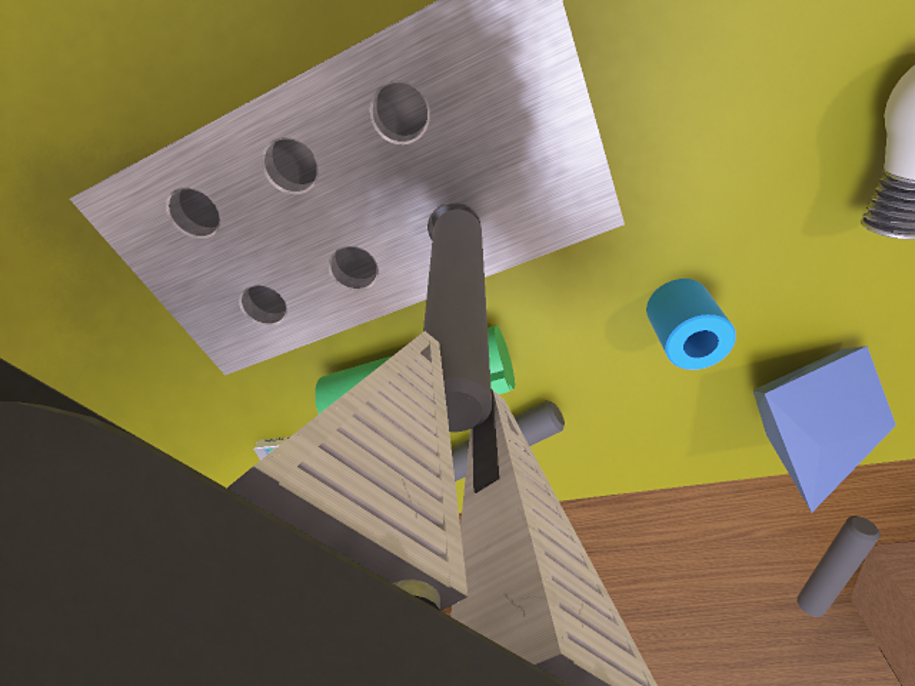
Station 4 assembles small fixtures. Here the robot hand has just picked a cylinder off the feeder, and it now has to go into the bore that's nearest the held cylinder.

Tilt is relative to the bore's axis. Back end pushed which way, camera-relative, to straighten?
Toward the camera.

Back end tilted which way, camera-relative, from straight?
Away from the camera.

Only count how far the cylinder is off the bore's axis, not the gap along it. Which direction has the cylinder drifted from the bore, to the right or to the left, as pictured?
It has drifted to the right.

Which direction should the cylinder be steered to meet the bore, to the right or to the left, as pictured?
It should be steered to the left.

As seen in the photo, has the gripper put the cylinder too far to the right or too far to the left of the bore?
It has put it too far to the right.
